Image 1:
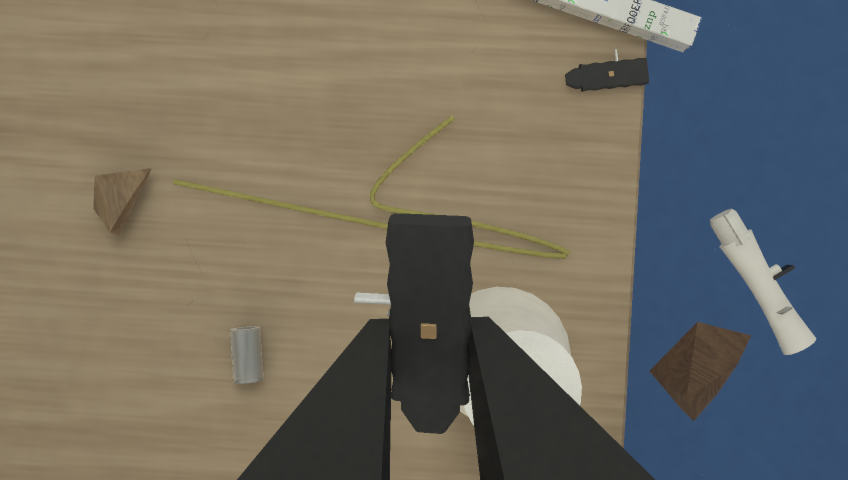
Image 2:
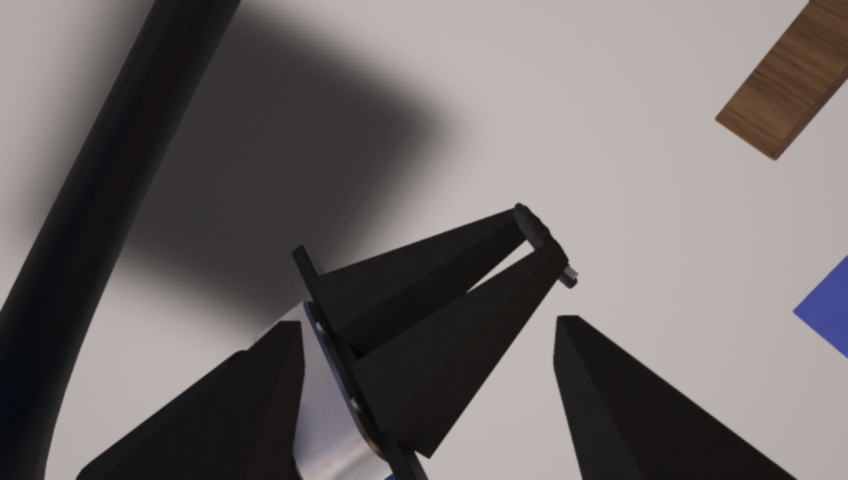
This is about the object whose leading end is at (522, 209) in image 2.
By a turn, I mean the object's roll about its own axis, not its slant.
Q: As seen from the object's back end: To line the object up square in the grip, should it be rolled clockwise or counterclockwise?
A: counterclockwise
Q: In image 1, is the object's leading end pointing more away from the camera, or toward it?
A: away
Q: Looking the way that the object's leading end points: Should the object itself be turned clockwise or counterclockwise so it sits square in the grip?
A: counterclockwise
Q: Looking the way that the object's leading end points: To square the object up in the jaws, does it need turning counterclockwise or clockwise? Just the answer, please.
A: counterclockwise
